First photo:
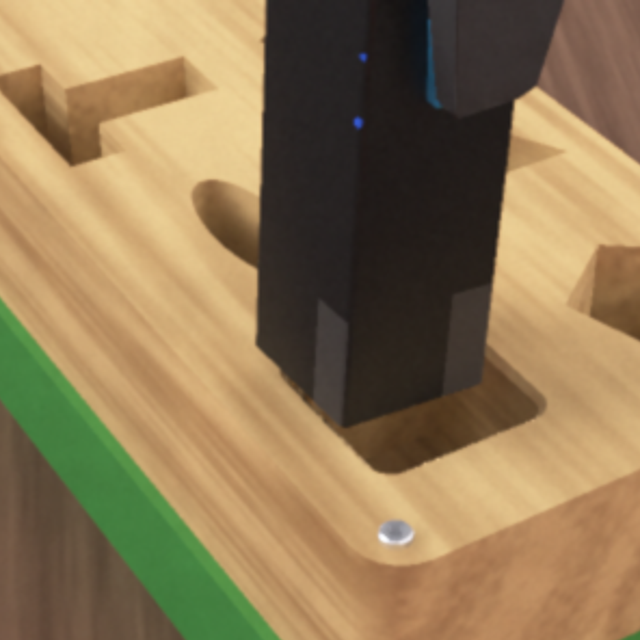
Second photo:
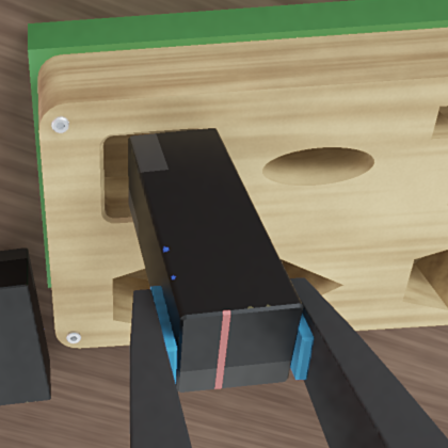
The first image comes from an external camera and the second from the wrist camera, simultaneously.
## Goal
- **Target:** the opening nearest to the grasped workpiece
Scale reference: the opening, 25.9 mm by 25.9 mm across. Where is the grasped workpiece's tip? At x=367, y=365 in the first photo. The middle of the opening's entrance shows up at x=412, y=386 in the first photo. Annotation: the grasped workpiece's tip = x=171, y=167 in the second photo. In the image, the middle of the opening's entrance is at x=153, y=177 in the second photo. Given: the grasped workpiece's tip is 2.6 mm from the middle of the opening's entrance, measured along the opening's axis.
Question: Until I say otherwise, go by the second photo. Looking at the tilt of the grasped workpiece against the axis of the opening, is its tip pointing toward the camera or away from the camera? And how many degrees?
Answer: Toward, 5°

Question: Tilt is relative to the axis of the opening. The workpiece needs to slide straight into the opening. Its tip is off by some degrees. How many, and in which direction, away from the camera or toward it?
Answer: 5 degrees, toward the camera.

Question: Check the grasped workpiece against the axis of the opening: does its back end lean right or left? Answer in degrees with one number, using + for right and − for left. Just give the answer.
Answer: 1

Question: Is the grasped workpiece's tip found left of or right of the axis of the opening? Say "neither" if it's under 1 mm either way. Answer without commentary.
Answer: Right

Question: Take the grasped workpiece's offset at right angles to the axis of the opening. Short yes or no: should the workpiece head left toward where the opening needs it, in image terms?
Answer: Yes

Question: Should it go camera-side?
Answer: No.

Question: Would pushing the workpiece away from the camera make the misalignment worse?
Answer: No
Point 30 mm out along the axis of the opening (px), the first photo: x=419, y=196
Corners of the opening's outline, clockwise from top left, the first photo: x=279, y=366, x=439, y=307, x=547, y=407, x=383, y=474
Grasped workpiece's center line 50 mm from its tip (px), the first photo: x=394, y=9
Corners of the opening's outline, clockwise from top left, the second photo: x=103, y=138, x=204, y=131, x=199, y=214, x=105, y=221
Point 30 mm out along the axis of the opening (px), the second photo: x=172, y=246
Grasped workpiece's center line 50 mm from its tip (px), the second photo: x=222, y=309
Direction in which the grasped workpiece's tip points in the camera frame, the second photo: [-0.06, -0.60, 0.80]
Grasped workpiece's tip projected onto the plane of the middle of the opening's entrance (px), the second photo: x=169, y=162
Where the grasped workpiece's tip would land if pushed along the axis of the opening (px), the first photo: x=367, y=380

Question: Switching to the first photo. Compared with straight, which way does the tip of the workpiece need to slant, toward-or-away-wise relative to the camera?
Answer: Away from the camera

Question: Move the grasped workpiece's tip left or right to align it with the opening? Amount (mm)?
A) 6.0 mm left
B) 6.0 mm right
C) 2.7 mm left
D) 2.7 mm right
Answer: B

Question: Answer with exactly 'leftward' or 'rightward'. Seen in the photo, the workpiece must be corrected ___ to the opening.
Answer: rightward
